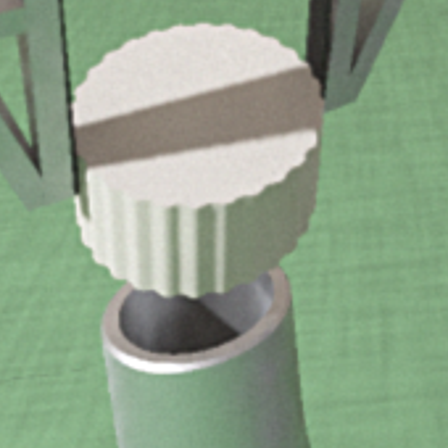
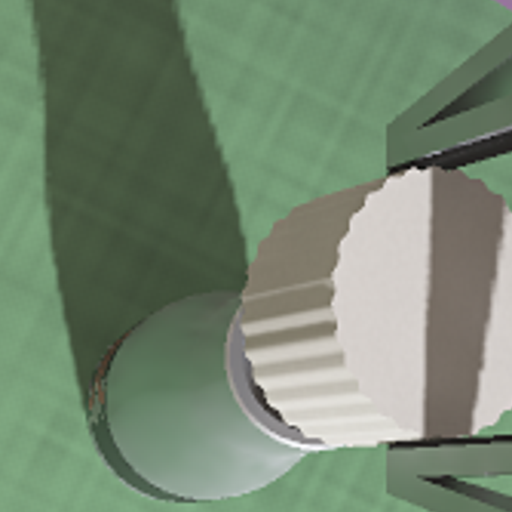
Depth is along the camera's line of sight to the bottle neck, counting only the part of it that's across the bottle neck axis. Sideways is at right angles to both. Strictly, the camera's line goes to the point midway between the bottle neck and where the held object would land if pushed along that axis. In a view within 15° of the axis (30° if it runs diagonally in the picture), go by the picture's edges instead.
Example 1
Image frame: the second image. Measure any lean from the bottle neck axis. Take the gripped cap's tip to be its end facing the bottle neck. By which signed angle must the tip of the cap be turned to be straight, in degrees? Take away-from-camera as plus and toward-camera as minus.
+19.2°

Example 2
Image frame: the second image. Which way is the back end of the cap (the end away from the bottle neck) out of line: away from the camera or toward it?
Away from the camera

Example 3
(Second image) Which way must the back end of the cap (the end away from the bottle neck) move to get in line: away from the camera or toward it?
Toward it

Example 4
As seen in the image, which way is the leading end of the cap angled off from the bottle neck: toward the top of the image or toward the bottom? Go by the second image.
top

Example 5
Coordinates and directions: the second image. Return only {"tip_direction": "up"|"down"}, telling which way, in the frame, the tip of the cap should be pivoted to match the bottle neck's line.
{"tip_direction": "down"}

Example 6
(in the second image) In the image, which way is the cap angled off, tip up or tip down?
Tip up

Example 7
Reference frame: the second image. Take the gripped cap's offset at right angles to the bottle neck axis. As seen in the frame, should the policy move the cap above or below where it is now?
Below
